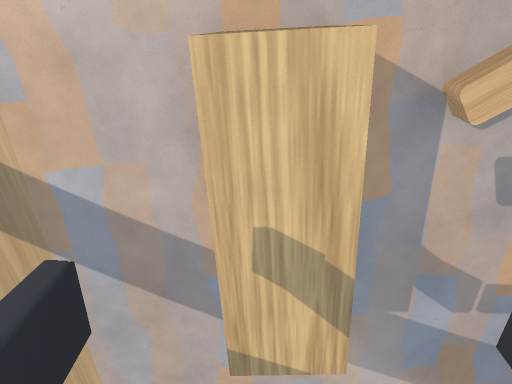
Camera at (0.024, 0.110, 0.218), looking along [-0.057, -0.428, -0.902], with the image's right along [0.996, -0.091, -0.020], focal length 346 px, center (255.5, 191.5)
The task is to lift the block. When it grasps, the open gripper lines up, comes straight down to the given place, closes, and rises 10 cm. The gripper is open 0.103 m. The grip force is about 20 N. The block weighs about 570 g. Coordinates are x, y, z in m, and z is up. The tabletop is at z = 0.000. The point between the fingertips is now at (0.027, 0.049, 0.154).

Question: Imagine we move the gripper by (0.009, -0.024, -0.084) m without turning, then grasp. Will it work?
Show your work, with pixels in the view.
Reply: Open fingertips: (196, 213) and (407, 220)
Their height above the table: 0.071 m
Way in: clear.
The fingers overlap it by 0.024 m from their tips.
Width at the pads: 0.062 m
Once gripped, the pads press on it head-on.
Weight: about 570 g
Center of mass: (280, 195), 0.001 m horizontally from the middle of where it's gripped
The pads can hold that.
Answer: Yes.

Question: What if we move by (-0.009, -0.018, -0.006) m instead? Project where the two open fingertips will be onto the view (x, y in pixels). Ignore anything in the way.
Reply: (82, 332) and (447, 345)

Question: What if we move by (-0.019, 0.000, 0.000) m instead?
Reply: (11, 301) and (429, 315)

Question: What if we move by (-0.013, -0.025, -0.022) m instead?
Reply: (101, 310) and (410, 321)

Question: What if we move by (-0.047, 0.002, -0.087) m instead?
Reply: (72, 171) and (290, 177)
